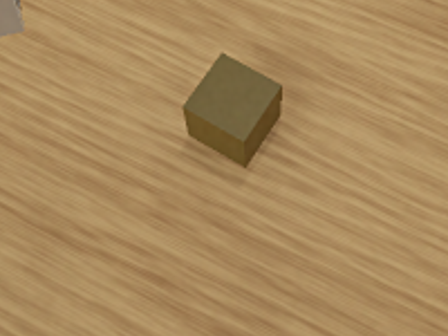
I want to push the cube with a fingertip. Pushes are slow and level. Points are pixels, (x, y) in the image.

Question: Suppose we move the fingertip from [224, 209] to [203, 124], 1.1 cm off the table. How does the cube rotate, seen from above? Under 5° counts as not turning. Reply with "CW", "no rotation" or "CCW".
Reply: CW
